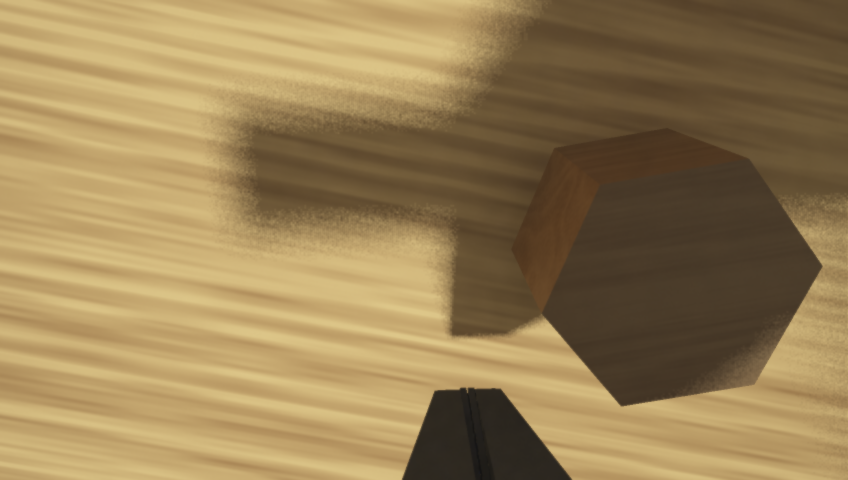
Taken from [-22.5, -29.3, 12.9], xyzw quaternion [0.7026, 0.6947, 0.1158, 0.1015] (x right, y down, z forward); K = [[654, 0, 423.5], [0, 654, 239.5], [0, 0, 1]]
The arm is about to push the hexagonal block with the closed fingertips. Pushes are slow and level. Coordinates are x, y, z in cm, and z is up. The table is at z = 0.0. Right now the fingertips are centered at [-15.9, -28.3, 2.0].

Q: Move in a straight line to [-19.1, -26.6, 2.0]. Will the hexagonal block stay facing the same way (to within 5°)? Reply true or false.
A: false
